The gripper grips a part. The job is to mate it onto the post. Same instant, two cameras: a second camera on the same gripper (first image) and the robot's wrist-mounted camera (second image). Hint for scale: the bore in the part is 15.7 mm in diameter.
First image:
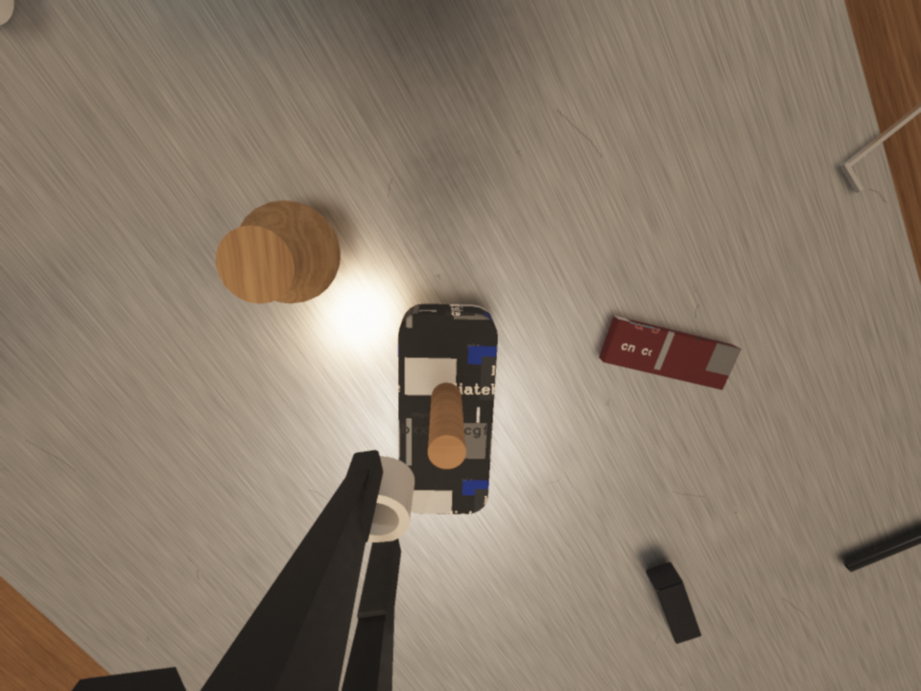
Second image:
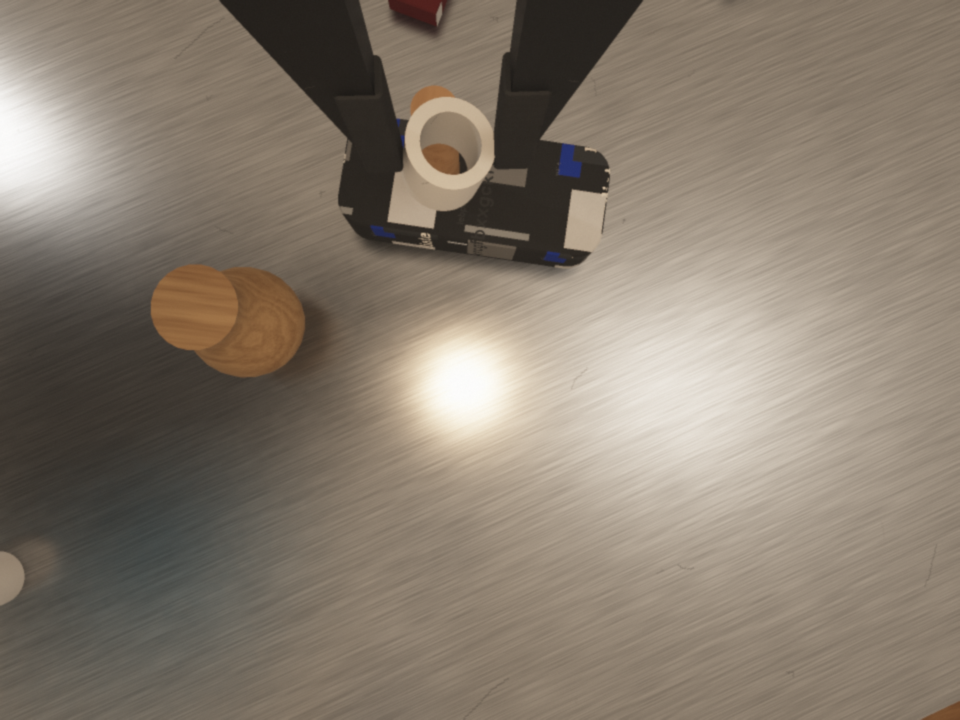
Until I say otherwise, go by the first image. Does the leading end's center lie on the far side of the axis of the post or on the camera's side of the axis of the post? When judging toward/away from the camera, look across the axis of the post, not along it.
Far side

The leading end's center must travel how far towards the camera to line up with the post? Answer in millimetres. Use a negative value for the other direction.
8.0
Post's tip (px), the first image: (446, 452)
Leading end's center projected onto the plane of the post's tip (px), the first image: (386, 465)
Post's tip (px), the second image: (434, 108)
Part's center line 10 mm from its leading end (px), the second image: (446, 157)
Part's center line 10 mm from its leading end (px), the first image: (379, 499)

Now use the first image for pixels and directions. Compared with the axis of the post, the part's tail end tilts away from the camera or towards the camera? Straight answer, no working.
Away

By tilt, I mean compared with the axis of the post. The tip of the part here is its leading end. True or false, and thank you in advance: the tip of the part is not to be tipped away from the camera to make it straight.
False
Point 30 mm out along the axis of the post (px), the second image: (426, 40)
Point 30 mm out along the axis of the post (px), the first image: (447, 500)
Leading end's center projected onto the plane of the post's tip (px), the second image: (442, 184)
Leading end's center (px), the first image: (383, 479)
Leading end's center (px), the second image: (441, 171)
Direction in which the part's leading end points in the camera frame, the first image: [0.02, -0.48, 0.88]

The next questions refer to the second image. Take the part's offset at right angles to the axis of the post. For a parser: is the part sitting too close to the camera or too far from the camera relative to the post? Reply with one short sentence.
It is too close to the camera.

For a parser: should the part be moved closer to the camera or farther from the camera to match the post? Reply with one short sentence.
It should be moved farther from the camera.
